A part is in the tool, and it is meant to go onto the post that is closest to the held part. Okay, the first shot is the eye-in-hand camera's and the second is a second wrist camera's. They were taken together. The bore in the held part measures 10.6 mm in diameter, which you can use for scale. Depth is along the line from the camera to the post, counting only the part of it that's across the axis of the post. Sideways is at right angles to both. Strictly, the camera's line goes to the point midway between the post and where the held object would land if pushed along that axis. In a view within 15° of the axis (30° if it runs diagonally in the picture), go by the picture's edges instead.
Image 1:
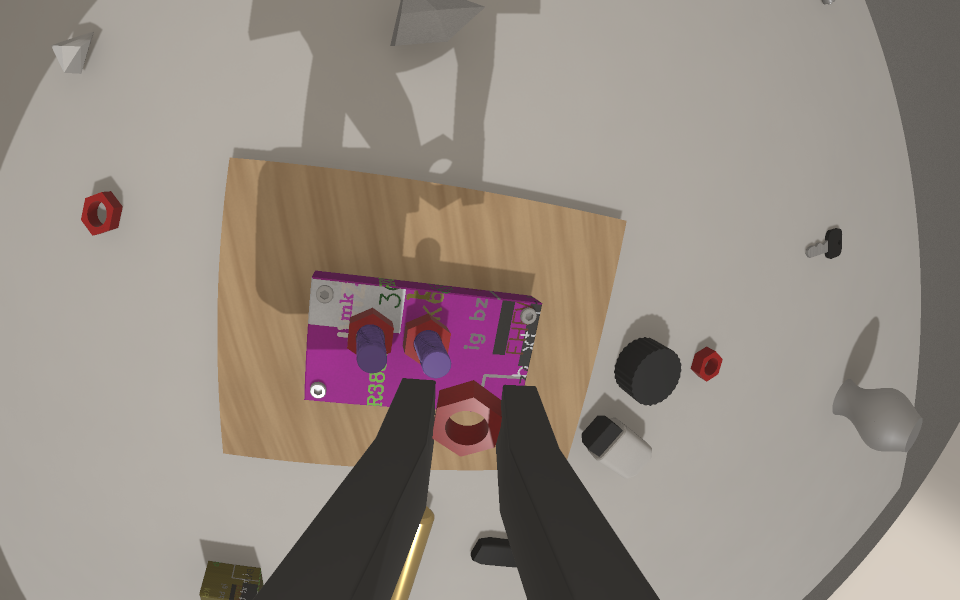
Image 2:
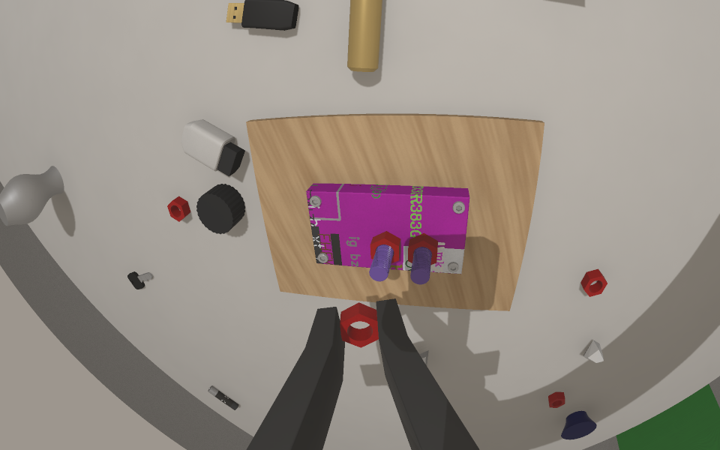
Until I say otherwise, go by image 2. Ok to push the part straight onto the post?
Not yet. Tilt the part's rear end 10 degrees to the left and 11 degrees further from the camera, pivoting on its leading end. Shift the part 2.1 mm to the right and 1.7 mm nearer to the camera. Then slide it straight on.
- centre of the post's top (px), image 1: [436, 365]
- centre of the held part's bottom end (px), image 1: [467, 409]
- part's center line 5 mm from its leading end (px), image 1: [467, 420]
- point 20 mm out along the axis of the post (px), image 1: [448, 392]
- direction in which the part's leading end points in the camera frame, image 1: [-0.01, -0.35, 0.94]
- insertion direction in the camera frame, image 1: [-0.25, -0.25, 0.93]
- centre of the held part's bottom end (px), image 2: [360, 319]
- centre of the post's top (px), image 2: [378, 274]
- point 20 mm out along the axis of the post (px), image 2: [370, 300]
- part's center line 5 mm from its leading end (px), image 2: [360, 326]
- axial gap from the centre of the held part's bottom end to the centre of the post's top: 32.1 mm
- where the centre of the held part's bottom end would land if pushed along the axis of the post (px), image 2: [373, 275]
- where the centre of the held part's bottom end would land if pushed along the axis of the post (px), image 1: [444, 362]
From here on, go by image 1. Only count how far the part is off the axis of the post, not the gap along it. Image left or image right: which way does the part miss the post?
Image right
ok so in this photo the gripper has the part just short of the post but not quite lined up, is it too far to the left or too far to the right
too far to the right
